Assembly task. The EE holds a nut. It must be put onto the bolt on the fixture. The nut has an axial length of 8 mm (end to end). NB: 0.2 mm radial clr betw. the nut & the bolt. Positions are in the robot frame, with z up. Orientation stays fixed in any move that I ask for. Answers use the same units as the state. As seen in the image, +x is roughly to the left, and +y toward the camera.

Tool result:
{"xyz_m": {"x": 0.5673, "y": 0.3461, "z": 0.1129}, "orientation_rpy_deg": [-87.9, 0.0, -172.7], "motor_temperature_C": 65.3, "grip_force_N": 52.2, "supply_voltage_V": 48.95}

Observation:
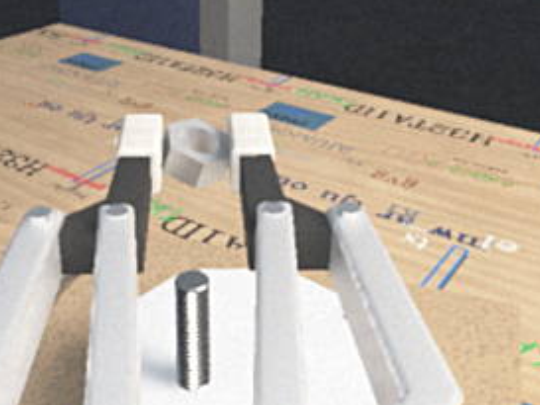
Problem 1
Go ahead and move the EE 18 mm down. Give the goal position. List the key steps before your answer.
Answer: Now at {"x": 0.5673, "y": 0.3461, "z": 0.1129}
Move by {"x": 0.0000, "y": 0.0000, "z": -0.0180}
x: 0.5673 + 0.0000 = 0.5673
y: 0.3461 + 0.0000 = 0.3461
z: 0.1129 - 0.0180 = 0.0949
=> {"x": 0.5673, "y": 0.3461, "z": 0.0949}
